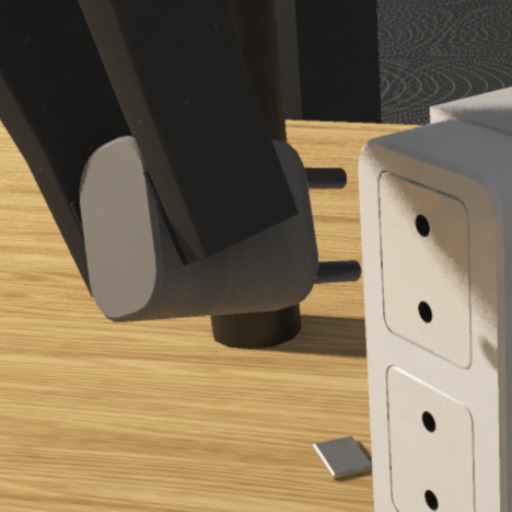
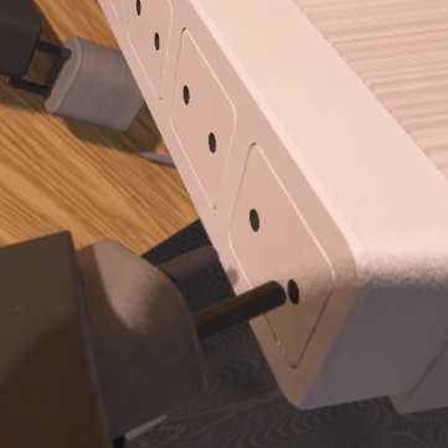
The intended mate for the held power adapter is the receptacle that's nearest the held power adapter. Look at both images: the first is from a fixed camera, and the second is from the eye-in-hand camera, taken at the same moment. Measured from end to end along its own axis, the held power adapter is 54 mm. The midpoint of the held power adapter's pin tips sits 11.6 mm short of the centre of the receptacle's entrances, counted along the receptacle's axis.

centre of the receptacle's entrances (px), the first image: [423, 269]
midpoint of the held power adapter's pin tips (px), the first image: [349, 224]
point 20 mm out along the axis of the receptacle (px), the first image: [344, 295]
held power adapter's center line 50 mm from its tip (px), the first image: [135, 229]
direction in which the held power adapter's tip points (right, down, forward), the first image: [0.71, 0.00, 0.71]
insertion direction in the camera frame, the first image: [0.77, -0.22, 0.60]
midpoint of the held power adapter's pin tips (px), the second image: [244, 271]
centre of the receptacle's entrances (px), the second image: [272, 254]
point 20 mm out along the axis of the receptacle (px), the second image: [173, 269]
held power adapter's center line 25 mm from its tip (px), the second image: [116, 327]
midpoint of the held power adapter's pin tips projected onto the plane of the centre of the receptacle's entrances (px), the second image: [308, 262]
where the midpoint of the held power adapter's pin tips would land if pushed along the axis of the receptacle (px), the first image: [394, 210]
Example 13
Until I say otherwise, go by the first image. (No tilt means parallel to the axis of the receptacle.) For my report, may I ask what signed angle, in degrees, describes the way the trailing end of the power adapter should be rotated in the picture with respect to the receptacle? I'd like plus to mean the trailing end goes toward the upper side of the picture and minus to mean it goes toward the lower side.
-11.1°
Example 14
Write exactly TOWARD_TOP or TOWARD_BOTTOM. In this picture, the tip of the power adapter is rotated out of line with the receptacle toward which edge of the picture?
TOWARD_BOTTOM
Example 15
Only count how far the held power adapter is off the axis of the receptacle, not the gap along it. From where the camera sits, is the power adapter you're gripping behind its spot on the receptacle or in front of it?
Behind
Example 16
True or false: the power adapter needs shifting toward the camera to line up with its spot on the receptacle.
True
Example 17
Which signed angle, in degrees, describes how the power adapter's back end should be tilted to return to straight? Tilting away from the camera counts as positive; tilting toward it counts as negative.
+10.0°
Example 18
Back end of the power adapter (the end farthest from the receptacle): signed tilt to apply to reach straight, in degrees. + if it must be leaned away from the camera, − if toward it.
10.0°
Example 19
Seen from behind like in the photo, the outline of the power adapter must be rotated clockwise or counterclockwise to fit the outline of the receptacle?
clockwise
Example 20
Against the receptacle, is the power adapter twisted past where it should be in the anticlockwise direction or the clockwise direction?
anticlockwise
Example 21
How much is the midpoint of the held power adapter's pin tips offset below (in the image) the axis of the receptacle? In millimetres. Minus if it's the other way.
-13.3
